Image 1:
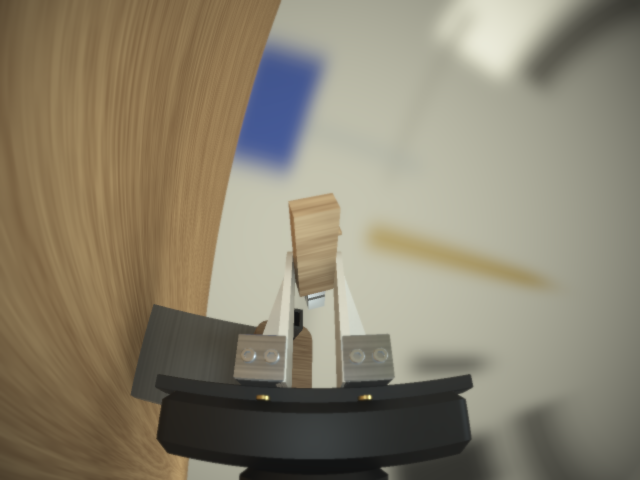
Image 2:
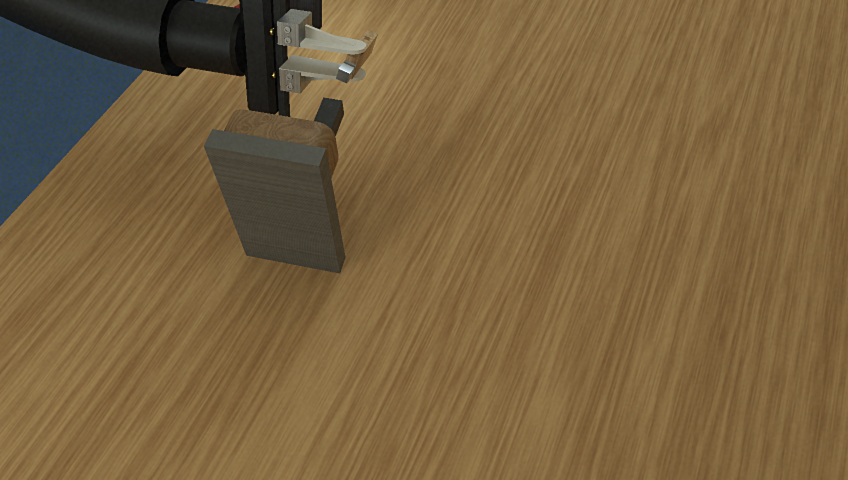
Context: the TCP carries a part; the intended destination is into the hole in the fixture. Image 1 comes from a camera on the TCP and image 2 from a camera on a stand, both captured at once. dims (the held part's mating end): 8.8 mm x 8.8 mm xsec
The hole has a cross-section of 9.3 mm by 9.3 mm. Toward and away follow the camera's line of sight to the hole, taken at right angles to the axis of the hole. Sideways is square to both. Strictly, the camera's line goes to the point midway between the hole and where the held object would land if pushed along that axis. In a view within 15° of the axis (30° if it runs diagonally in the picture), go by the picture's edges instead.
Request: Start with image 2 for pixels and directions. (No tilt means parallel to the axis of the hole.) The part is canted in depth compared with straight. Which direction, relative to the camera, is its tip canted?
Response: Toward the camera
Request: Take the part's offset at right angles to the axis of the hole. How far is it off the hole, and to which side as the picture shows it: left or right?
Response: 2.0 mm to the left
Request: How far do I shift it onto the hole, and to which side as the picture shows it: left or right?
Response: 2.0 mm to the right
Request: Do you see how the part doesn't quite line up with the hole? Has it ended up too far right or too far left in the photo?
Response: It's ended up too far left.
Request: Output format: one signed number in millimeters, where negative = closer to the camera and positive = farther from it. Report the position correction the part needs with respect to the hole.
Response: 4.8
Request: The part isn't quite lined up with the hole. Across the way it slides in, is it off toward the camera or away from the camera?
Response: toward
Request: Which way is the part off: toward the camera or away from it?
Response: Toward the camera, 4.8 mm.
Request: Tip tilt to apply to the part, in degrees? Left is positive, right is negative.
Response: -8°
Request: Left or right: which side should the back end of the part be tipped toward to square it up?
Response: Left
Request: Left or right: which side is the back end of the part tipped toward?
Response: Right
